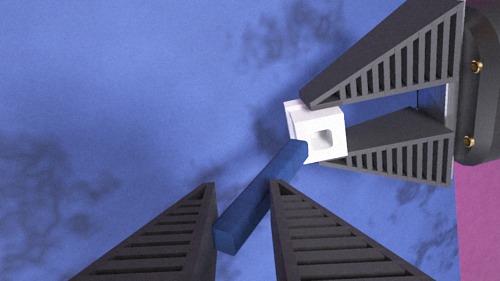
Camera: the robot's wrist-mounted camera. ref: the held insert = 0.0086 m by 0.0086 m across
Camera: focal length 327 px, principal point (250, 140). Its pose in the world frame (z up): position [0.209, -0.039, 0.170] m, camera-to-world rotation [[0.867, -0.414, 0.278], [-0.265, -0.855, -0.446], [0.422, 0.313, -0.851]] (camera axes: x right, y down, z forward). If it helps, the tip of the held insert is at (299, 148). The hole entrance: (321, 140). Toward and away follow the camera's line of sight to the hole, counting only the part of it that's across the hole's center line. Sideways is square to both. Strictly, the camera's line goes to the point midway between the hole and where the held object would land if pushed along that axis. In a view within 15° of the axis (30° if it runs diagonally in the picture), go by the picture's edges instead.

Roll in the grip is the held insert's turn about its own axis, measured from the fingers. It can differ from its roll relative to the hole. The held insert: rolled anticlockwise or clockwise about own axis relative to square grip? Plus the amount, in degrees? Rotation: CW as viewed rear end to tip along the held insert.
4.7° anticlockwise
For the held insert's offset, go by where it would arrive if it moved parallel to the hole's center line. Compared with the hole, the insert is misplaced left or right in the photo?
Left
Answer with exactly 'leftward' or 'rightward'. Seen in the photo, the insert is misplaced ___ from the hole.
leftward
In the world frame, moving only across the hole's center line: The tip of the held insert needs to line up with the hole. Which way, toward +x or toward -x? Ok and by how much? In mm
9.2 mm +x
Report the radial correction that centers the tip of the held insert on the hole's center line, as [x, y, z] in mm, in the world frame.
[9.2, -0.1, 4.2]
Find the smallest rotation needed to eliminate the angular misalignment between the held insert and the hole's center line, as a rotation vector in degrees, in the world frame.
[5, 30, 2]
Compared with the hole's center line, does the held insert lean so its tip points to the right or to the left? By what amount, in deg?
28.9° right
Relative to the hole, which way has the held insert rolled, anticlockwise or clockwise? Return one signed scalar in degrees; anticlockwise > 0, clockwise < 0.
-5.8
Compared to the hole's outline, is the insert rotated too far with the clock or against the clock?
with
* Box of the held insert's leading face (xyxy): [289, 138, 309, 158]
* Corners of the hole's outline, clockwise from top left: (308, 132), (331, 127), (334, 147), (311, 152)
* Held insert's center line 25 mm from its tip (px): (273, 179)
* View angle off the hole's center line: 30.3°
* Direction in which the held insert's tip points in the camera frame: [0.49, -0.43, 0.76]
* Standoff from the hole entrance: 2.5 mm
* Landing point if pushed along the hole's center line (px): (298, 145)
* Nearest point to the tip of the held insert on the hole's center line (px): (322, 142)
